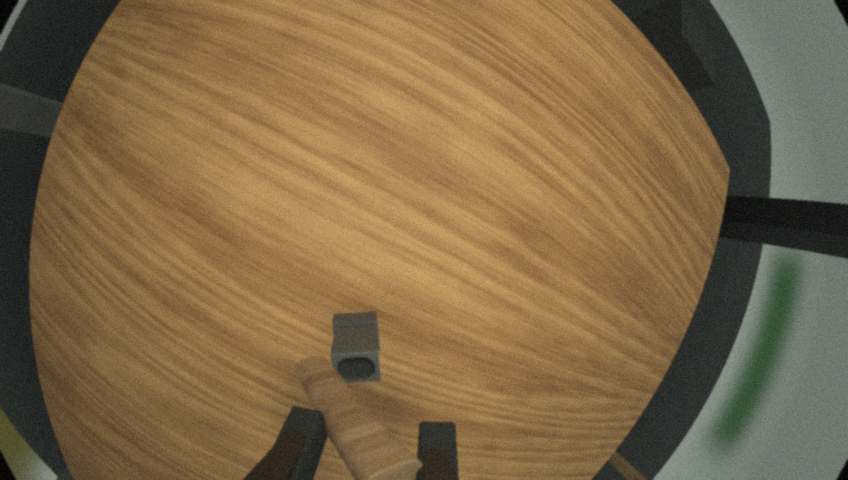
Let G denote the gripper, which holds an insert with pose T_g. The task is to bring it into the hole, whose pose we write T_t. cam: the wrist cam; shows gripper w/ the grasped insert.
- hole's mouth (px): (356, 368)
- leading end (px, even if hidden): (311, 366)
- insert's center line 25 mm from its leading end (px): (326, 389)
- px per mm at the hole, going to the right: 2.1
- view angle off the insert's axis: 25°
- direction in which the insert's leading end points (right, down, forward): [-0.56, 0.01, 0.83]
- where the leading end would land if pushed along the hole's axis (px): (313, 361)
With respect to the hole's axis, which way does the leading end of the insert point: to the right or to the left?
left
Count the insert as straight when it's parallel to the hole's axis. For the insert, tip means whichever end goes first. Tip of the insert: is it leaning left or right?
Left.
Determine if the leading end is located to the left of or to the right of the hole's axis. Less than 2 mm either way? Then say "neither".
left
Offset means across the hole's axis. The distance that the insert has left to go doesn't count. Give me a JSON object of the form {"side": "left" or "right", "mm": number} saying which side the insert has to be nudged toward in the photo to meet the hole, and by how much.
{"side": "right", "mm": 20.6}
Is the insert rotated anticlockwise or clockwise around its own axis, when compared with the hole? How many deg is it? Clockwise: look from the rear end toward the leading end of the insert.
1° clockwise
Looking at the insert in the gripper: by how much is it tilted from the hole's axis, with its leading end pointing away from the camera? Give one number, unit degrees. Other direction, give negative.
12
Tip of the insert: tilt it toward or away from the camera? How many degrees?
Toward, 12°
